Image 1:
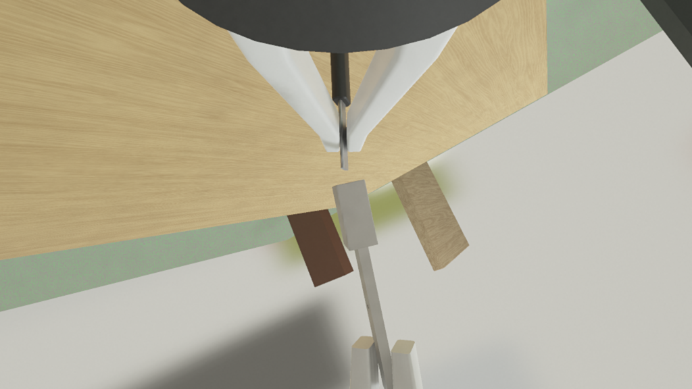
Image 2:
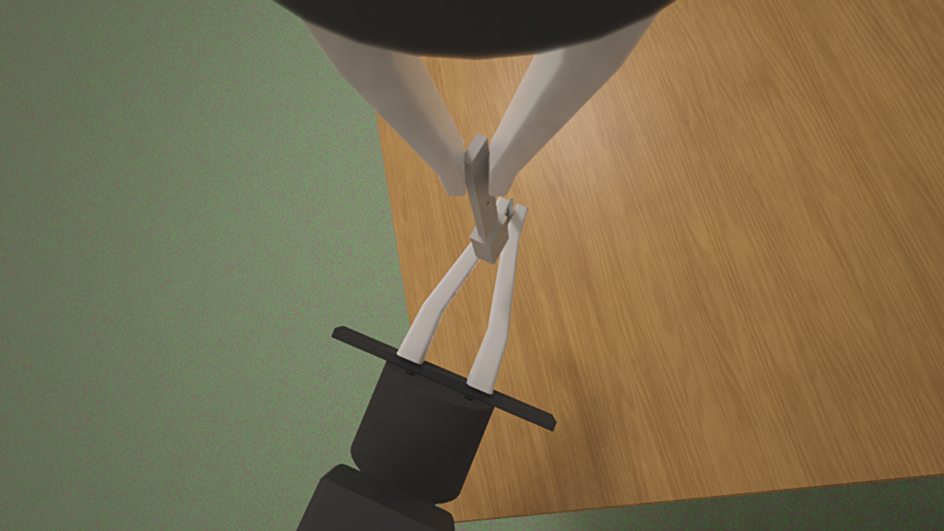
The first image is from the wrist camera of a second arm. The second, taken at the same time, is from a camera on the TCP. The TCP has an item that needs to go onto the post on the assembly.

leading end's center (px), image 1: (347, 183)
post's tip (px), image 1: (344, 169)
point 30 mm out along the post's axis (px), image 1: (347, 233)
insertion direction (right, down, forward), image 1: [-0.04, -0.99, 0.11]
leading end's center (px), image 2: (492, 247)
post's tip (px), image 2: (511, 204)
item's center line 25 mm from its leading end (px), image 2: (488, 225)
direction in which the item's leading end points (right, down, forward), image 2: [0.13, 0.34, 0.93]
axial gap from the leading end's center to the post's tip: 10.6 mm
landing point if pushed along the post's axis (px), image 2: (491, 251)
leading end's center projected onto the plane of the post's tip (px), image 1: (345, 155)
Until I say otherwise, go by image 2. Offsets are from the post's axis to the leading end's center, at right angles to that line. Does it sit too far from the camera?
No.
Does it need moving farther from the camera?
Yes.
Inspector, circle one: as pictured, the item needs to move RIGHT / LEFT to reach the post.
Right
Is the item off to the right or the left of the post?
It's off to the left.
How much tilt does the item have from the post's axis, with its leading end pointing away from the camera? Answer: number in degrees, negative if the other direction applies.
-9
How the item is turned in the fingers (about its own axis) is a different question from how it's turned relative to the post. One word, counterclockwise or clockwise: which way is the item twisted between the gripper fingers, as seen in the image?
clockwise
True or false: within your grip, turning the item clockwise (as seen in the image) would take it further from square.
True
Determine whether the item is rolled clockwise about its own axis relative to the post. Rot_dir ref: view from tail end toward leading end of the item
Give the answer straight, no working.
yes
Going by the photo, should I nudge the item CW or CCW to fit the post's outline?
Nudge it 23° CCW.
